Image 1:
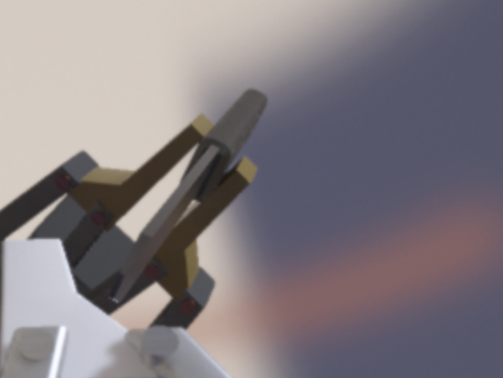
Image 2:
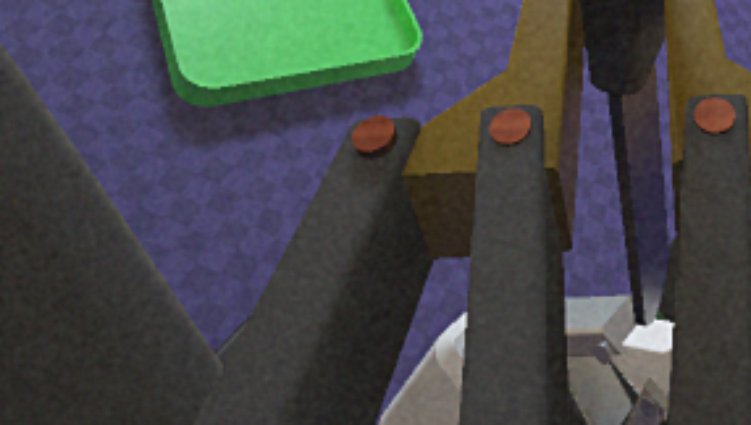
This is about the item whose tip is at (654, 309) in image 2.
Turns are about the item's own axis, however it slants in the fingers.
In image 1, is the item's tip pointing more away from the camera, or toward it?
Toward
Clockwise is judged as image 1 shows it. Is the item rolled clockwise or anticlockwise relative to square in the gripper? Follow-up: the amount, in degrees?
Anticlockwise, 19 deg
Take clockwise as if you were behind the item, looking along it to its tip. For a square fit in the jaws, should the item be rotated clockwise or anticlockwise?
Anticlockwise
